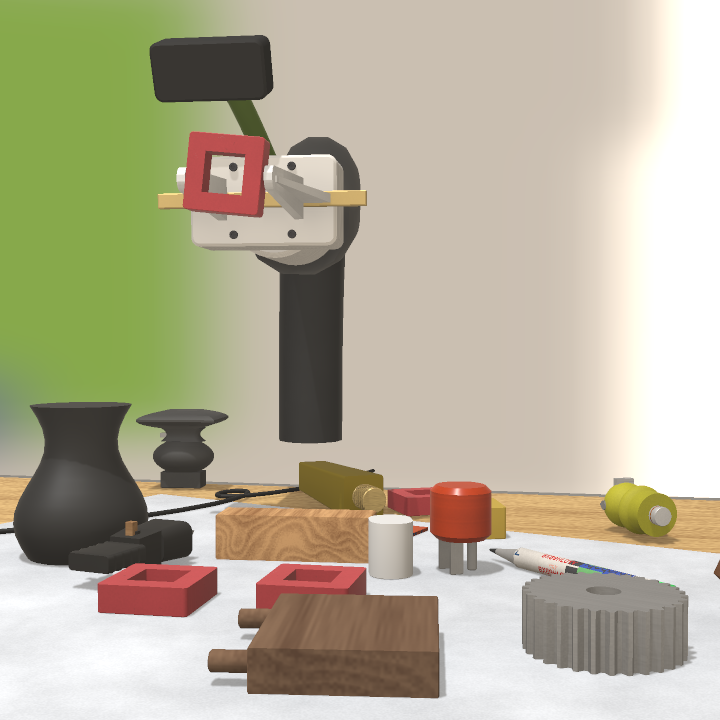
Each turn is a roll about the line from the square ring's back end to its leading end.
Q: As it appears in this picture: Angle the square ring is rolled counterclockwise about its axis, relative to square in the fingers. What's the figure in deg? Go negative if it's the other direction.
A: -6
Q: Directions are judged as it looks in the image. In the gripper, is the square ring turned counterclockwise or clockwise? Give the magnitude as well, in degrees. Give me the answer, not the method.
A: clockwise, 6°
